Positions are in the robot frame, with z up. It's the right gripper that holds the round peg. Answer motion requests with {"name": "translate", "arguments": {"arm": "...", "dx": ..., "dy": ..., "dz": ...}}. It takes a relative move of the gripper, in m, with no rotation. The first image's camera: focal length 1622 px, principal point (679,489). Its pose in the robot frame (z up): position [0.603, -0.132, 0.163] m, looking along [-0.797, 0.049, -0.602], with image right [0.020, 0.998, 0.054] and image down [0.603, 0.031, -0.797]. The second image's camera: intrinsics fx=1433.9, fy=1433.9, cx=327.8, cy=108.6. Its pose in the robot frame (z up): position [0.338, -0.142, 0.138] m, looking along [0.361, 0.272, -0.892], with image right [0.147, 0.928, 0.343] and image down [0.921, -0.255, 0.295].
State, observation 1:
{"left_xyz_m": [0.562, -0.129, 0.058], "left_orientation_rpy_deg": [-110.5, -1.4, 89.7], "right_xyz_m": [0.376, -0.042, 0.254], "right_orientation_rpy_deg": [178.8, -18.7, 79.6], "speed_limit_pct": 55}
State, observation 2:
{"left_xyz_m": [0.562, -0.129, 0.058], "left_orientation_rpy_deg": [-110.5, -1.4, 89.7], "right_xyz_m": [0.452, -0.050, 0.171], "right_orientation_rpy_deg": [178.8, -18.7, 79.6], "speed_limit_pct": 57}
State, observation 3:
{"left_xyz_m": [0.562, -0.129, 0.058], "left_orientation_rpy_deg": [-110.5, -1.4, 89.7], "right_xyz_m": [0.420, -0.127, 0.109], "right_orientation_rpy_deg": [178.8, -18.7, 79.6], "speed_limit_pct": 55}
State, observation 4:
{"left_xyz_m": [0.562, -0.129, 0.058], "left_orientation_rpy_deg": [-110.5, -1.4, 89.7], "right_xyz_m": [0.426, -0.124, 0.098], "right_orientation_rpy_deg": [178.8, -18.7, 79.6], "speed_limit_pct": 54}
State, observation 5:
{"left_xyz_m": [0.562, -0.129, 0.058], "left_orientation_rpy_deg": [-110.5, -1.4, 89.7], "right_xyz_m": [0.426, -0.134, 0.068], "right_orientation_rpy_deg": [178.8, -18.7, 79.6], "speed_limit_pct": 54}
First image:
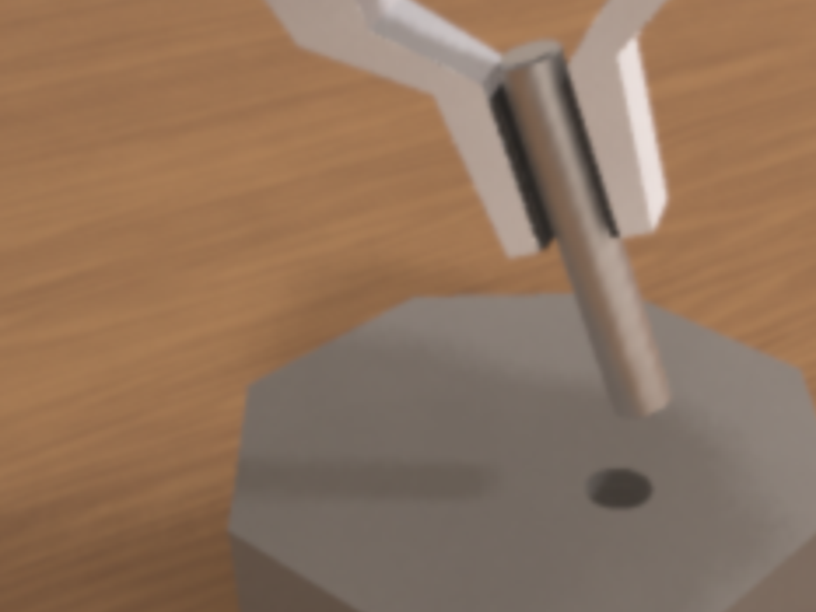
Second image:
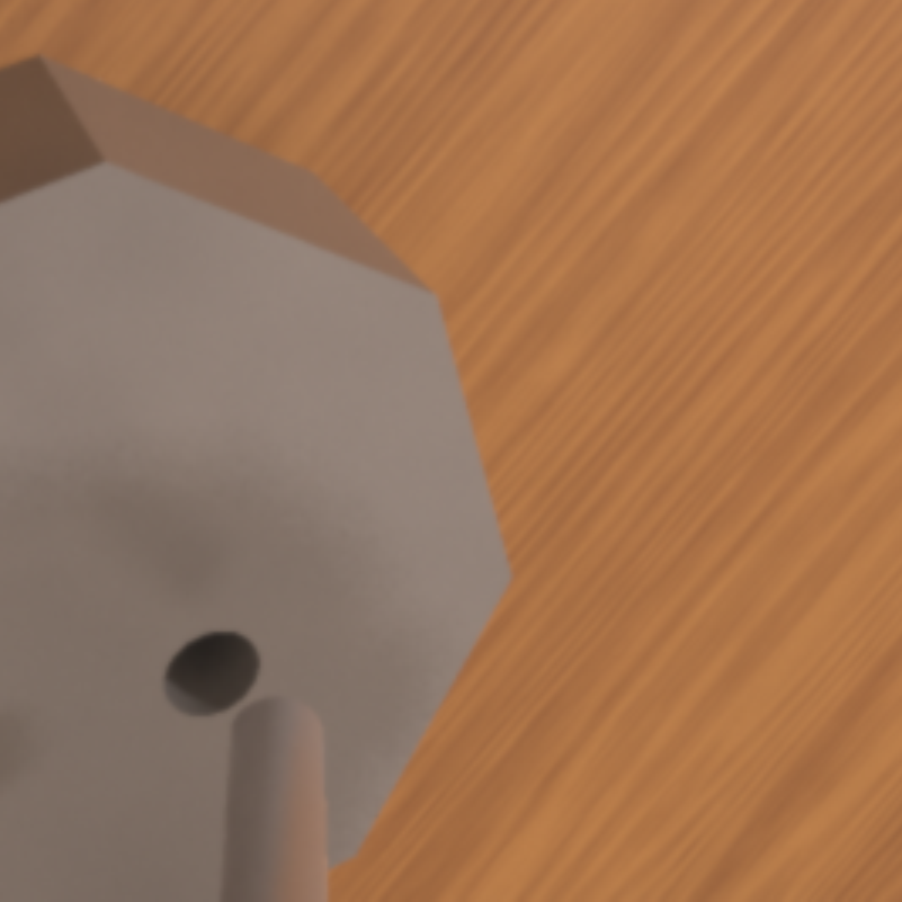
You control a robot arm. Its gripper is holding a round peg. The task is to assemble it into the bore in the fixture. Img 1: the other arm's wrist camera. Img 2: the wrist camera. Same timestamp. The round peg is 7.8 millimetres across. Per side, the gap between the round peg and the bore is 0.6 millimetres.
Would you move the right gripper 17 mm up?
{"name": "translate", "arguments": {"arm": "right", "dx": 0.000, "dy": 0.000, "dz": 0.017}}
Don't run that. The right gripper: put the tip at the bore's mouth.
{"name": "translate", "arguments": {"arm": "right", "dx": 0.002, "dy": -0.003, "dz": -0.012}}
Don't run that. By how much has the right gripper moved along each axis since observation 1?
[0.050, -0.092, -0.186]
